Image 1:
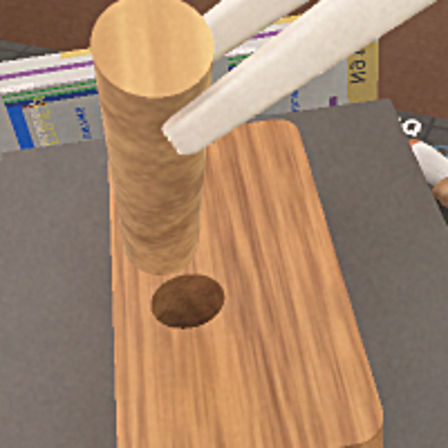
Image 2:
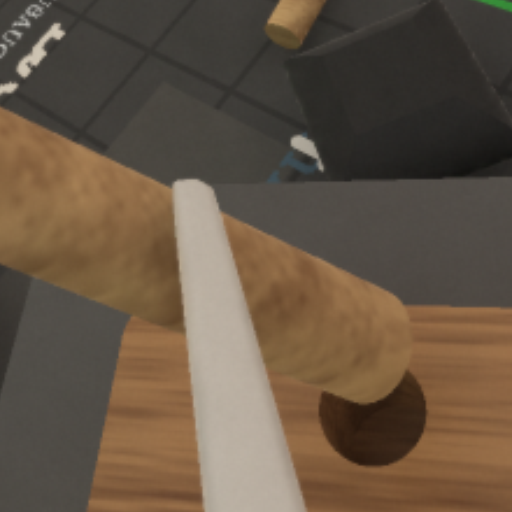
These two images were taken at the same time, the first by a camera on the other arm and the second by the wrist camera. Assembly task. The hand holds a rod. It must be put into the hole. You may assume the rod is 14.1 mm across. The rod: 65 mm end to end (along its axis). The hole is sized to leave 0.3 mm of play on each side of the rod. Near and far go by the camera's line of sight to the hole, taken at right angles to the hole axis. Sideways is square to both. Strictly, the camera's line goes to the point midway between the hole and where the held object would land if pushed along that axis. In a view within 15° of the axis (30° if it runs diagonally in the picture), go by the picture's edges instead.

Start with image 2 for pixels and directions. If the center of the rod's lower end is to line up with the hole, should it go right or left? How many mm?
left, 3.8 mm
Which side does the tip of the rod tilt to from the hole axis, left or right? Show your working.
Tip at [367, 344]
50 mm back along its center line: [53, 208]
If it were straight, that would be at [247, 126]
The difference has a component of 216.8 px left
At about 9.98 px/mm, that's 216.8 / 9.98 = 21.7 mm
Its rear end leans asin(21.7 / 50) = 26° that way, so its tip points right
=> right
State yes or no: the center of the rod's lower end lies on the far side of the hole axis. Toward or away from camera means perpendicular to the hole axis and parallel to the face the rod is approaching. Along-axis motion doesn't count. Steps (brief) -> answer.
Image 2: tip at [367, 344], hole at [371, 409]
Image 1: tip at [161, 239], hole at [187, 300]
Let g be the gap along the axis, d the offset away from image 2's camera, and s the offset to the right in image 2
s ≈ 3.8 mm
In image 2 it looks 6.4 mm out along the axis: 0.39 g + 0.92 d - 0.03 s = 6.4
In image 1 it looks 12.2 mm out along the axis: 0.68 g - 0.35 d + 0.64 s = 12.2
Solving: g = 14.8 mm, d = 0.8 mm
=> yes
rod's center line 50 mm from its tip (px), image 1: [155, 109]
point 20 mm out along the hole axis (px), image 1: [172, 226]
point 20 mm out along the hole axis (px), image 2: [334, 347]
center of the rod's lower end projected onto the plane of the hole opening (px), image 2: [392, 389]
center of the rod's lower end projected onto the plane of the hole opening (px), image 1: [173, 292]
